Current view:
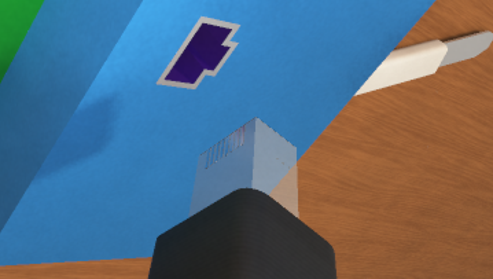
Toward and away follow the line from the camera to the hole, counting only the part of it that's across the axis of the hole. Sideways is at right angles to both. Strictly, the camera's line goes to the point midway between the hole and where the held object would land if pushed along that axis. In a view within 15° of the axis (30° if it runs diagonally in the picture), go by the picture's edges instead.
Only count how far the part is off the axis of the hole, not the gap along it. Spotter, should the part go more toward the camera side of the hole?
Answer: Yes
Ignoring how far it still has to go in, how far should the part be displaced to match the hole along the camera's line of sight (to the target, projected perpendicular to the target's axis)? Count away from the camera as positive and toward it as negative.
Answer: -2 mm
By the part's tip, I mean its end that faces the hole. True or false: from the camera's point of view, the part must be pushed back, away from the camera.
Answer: False
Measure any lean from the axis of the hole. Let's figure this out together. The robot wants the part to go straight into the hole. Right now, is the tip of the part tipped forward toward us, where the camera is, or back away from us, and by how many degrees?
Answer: Back away from us, 30 degrees.
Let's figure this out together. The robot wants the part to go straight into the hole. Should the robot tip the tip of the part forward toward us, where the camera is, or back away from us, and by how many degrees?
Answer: Forward toward us, 30 degrees.
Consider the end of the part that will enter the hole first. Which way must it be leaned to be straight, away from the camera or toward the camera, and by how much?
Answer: Toward the camera, 30°
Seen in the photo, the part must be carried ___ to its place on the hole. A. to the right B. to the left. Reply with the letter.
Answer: A
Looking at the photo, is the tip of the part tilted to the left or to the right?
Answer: To the right.
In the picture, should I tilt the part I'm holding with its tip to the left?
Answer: Yes
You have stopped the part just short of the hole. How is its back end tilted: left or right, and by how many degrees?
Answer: Left, 29°
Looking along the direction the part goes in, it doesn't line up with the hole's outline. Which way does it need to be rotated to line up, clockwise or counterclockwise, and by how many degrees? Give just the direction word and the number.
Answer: counterclockwise 5
